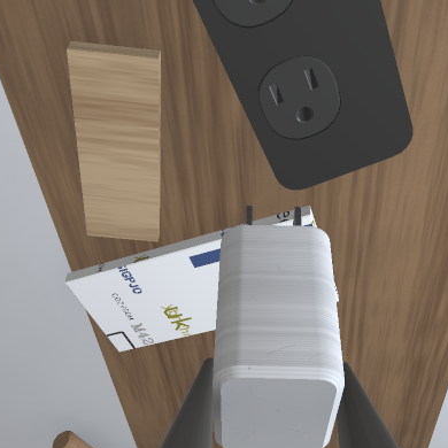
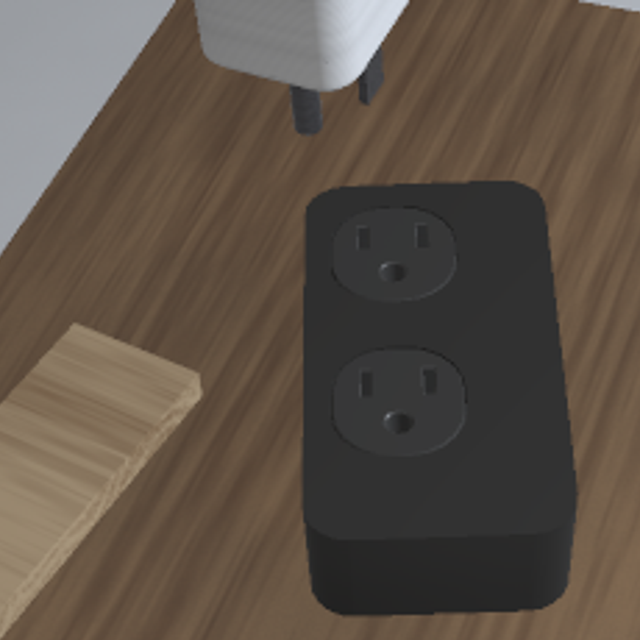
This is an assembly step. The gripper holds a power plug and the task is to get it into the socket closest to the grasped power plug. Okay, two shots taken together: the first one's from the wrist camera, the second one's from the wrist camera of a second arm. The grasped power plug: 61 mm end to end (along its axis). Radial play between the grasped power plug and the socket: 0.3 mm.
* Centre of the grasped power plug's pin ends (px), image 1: (271, 229)
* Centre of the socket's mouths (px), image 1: (299, 100)
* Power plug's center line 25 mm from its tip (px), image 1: (272, 296)
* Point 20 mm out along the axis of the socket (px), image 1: (302, 130)
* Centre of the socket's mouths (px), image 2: (398, 400)
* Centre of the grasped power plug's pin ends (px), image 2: (324, 104)
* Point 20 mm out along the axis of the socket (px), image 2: (396, 326)
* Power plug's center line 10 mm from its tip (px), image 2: (318, 53)
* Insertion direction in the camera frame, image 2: [0.03, 0.56, 0.83]
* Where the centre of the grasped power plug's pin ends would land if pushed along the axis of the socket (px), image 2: (343, 393)
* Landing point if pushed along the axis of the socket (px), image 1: (268, 106)
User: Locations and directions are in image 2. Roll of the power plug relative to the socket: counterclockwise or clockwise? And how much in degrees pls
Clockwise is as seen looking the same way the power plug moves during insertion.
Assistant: Clockwise, 25°
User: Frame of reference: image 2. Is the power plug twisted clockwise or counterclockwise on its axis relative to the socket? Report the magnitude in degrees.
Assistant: Clockwise, 25°
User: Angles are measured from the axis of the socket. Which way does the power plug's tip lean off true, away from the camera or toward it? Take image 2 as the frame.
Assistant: Away
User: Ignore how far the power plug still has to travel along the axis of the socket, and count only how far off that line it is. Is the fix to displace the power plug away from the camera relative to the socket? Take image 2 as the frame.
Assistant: No
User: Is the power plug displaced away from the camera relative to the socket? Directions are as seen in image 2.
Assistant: Yes
